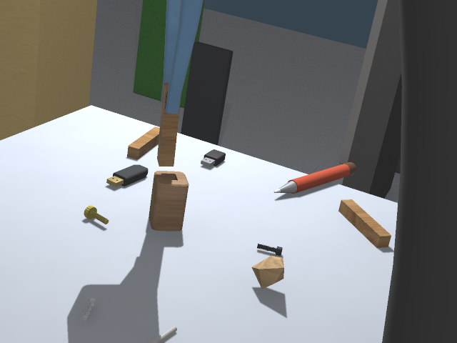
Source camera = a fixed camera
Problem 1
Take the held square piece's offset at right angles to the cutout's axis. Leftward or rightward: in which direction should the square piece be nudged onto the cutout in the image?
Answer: Rightward
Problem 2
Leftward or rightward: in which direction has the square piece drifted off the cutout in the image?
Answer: Leftward
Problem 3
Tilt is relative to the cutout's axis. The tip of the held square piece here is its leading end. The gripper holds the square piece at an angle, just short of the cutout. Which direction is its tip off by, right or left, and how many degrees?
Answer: Right, 2 degrees
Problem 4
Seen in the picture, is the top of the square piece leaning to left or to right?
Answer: left
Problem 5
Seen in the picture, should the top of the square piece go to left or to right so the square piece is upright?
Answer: right
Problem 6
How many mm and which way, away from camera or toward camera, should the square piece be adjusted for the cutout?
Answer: 3.8 mm toward the camera.
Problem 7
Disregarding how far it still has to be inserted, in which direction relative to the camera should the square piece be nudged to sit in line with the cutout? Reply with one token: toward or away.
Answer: toward
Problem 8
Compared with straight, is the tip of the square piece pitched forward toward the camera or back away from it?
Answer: The tip is pitched back away from the camera.
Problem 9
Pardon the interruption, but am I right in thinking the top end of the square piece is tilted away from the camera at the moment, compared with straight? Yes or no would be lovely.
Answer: No
